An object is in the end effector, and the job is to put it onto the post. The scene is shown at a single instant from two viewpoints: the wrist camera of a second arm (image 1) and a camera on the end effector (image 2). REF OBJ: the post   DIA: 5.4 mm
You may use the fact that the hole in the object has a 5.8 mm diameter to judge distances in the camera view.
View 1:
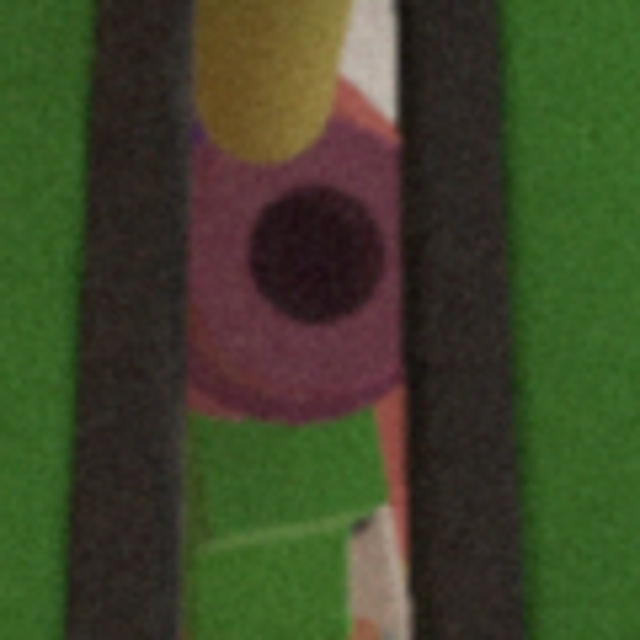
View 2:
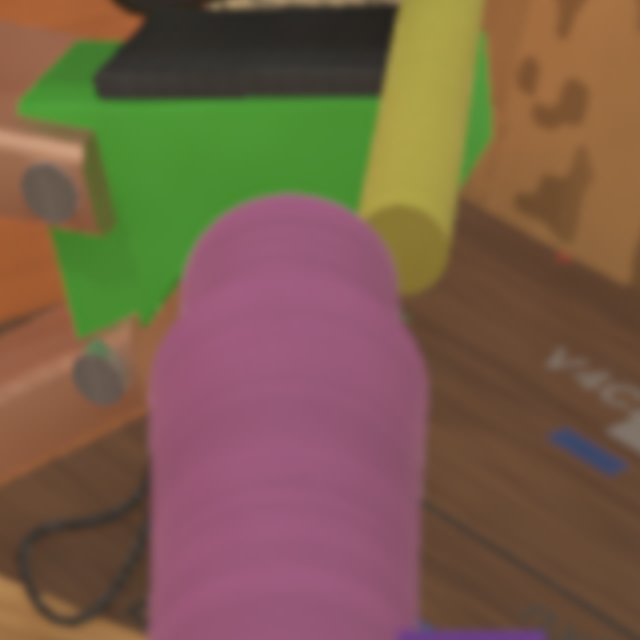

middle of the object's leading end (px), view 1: [316, 254]
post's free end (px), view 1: [263, 95]
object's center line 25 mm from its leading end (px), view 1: [267, 281]
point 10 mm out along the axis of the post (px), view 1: [257, 148]
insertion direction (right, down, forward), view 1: [0.02, -0.34, -0.94]
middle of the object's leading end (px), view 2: [290, 293]
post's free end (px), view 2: [400, 250]
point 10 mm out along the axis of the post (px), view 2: [383, 350]
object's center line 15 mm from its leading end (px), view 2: [286, 472]
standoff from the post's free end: 7.7 mm
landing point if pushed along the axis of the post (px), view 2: [307, 217]
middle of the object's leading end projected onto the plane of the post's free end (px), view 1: [325, 220]
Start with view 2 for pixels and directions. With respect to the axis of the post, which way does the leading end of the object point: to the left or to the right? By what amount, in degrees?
left, 6.9 deg
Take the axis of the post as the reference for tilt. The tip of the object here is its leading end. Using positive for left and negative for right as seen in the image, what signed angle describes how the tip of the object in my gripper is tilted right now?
6.9°
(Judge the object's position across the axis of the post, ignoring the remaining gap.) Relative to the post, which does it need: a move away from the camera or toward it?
away
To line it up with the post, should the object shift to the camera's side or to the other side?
the other side
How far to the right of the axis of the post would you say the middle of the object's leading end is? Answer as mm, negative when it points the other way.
-5.4
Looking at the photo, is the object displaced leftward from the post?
Yes
